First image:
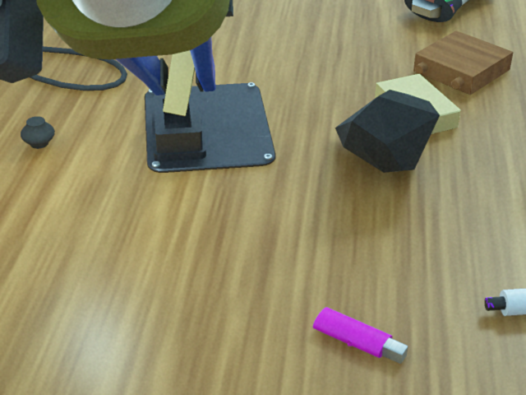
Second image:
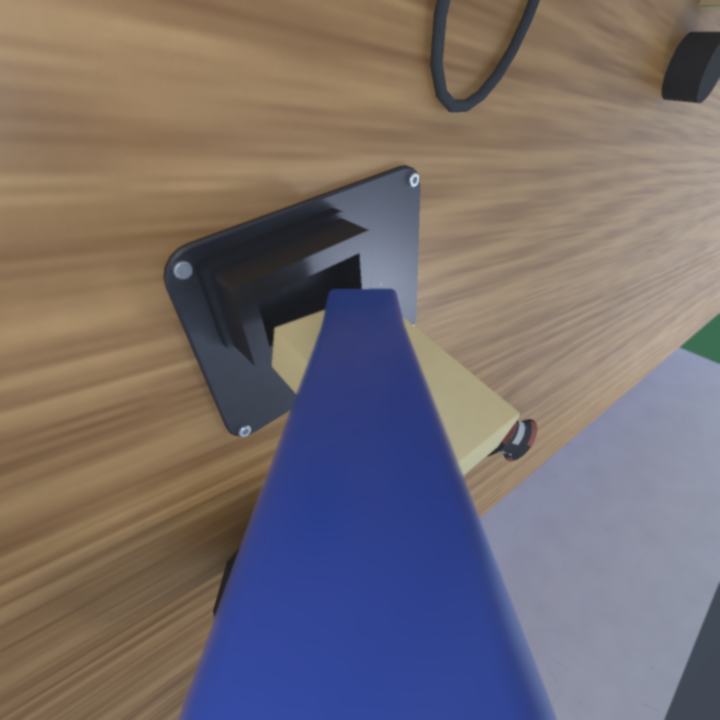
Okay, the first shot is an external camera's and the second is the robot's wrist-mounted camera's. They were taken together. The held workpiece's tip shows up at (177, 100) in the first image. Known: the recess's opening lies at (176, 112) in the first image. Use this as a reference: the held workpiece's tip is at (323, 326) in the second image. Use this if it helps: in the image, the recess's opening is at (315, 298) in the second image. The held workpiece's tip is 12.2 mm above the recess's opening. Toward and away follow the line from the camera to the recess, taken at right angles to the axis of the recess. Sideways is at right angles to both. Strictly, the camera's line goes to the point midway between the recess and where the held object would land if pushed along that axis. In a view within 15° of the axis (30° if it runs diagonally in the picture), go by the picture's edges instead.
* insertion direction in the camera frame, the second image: [-0.65, -0.47, 0.59]
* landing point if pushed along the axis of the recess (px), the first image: (178, 117)
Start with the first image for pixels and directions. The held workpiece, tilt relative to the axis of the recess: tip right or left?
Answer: left
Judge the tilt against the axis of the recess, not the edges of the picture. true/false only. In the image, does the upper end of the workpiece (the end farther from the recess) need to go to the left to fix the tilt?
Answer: true
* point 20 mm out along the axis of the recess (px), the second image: (358, 326)
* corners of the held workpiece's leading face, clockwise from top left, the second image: (275, 327), (370, 293), (361, 325), (272, 362)
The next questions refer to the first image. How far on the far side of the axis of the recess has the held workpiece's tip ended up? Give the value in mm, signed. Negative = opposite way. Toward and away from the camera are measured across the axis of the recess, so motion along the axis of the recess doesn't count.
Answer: -6
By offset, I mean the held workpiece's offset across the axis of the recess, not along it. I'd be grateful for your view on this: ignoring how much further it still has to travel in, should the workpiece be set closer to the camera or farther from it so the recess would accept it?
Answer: farther
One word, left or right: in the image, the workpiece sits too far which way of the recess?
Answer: right
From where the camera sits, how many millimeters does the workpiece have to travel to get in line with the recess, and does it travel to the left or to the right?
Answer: 1 mm, to the left
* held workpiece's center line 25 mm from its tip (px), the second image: (383, 383)
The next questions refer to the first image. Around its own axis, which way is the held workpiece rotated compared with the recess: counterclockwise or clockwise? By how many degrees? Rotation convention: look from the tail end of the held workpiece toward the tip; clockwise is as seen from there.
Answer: 10° clockwise
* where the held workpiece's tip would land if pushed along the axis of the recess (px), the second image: (298, 309)
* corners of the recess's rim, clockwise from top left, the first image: (162, 98), (188, 97), (191, 127), (164, 129)
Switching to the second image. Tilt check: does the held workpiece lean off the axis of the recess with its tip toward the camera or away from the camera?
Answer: toward
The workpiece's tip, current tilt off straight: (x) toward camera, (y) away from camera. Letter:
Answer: x
